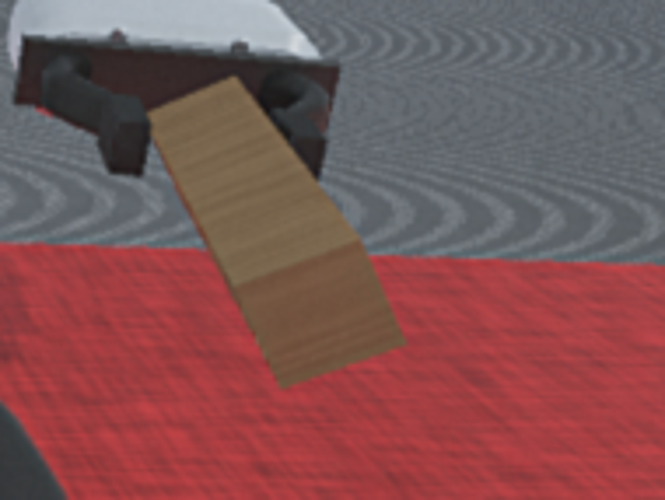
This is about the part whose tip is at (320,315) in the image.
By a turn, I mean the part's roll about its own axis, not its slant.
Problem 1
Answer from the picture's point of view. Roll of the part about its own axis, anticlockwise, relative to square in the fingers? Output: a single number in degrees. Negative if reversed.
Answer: +31
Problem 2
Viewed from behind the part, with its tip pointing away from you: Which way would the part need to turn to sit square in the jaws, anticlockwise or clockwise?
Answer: Anticlockwise
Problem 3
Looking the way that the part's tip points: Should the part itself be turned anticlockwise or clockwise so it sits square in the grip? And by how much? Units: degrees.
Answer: Anticlockwise, 31°
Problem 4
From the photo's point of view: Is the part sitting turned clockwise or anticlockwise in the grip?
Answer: Anticlockwise
